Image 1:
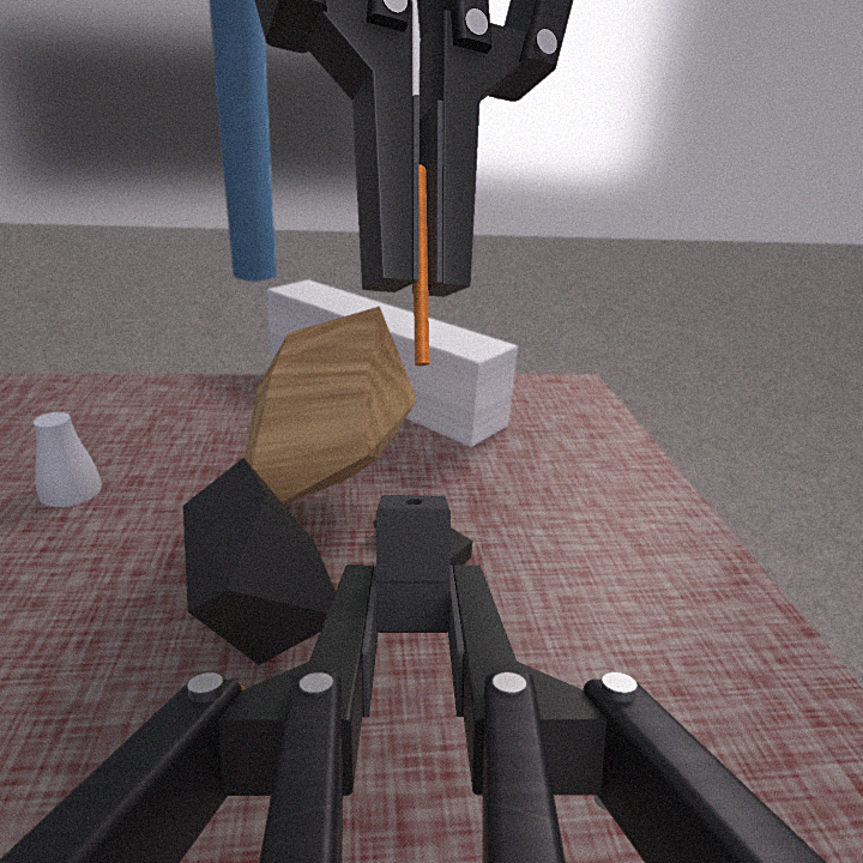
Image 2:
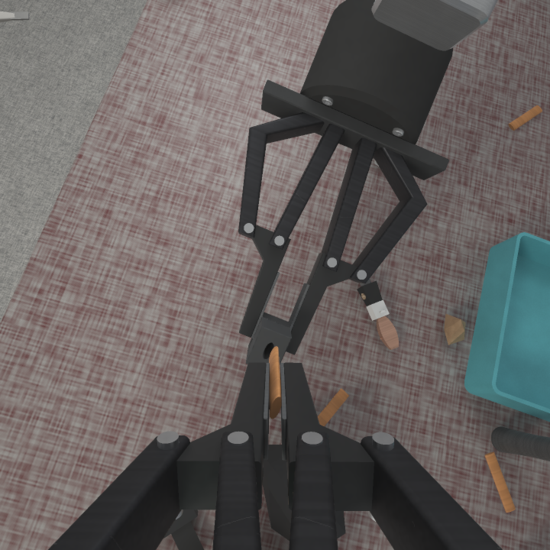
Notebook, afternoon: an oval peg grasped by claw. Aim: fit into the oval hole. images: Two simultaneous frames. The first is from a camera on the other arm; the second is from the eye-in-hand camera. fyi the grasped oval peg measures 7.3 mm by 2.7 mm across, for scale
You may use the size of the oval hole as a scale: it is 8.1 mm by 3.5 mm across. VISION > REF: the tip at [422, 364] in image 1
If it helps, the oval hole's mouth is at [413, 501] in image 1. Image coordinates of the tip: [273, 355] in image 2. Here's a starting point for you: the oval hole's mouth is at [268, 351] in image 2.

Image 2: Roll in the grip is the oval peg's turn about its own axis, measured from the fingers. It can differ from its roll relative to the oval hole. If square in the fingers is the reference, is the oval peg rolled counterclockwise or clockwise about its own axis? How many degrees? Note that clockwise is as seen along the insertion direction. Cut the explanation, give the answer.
clockwise, 19°

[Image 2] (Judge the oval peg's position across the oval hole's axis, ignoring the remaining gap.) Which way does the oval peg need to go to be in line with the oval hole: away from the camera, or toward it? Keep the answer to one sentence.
It needs to go away from the camera.

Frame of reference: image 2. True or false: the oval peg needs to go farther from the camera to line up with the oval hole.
True

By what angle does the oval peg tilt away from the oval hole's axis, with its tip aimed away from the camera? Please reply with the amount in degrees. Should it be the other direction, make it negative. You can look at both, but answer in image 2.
-2

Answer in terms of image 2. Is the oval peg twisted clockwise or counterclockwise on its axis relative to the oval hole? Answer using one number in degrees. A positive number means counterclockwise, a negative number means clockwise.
4
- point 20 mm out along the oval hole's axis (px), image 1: [413, 403]
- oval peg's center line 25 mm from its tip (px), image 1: [419, 230]
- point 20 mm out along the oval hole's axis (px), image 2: [268, 370]
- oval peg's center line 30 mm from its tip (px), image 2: [275, 397]
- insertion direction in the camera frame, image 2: [0.01, -0.19, 0.98]
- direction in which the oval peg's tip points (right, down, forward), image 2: [0.00, -0.22, 0.97]
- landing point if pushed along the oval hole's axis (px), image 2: [273, 331]
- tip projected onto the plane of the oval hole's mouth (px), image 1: [421, 508]
